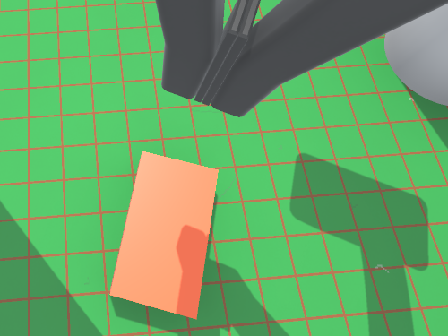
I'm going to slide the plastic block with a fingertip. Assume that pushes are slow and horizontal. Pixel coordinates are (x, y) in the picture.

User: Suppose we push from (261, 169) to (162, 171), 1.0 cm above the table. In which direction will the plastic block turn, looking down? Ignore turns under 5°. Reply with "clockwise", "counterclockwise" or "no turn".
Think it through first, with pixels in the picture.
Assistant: In the picture, it goes mostly left.
The center of mass is at (164, 231).
The push's line passes above the center of mass.
Pushing left, above the center of mass, turns it counterclockwise.
Answer: counterclockwise
